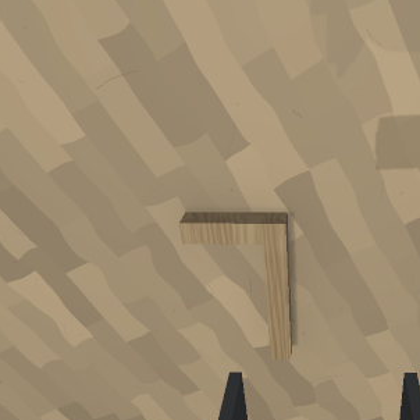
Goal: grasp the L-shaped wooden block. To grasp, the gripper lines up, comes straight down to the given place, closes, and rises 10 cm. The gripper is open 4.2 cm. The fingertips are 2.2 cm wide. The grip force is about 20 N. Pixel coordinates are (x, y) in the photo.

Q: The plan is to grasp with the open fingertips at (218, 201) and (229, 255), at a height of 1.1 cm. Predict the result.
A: It's held firmly, and lifts cleanly.
